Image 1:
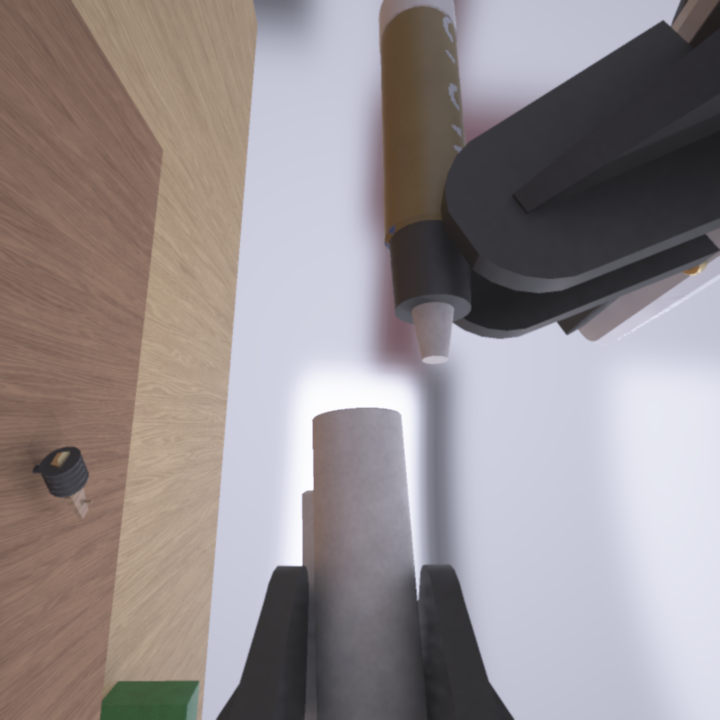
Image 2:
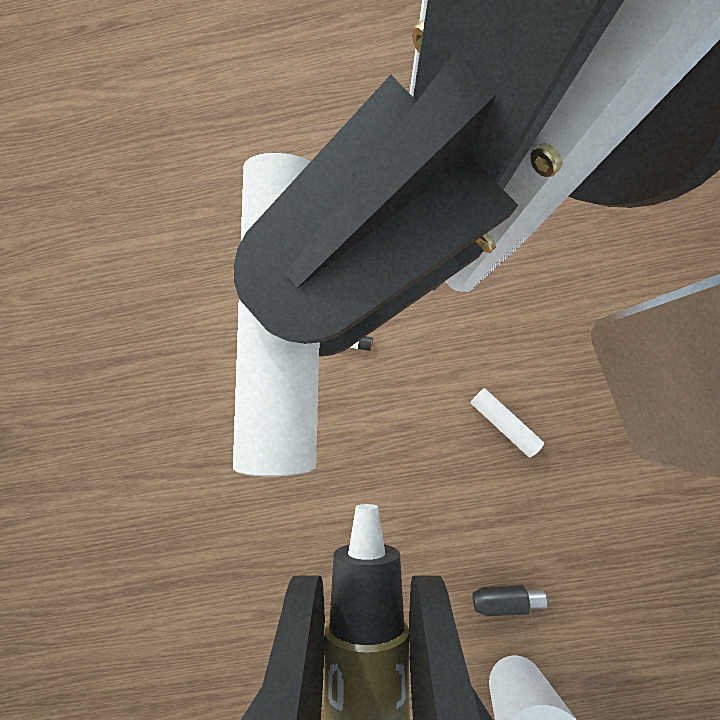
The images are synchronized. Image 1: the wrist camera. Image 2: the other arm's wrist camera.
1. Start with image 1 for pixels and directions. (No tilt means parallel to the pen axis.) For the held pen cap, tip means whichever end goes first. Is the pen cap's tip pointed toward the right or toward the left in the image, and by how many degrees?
Toward the left, 3.1°
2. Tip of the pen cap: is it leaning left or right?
Left.
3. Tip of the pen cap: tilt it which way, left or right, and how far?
3.1° to the right
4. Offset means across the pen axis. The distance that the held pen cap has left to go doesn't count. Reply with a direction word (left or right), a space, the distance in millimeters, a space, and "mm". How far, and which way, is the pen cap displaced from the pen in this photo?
left 11.5 mm
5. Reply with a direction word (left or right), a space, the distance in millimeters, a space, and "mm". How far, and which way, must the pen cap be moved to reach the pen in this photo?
right 11.5 mm
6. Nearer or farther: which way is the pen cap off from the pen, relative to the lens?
Farther
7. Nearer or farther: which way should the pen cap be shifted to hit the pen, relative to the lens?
Nearer
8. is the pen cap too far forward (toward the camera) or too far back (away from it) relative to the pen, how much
too far back, 15.8 mm
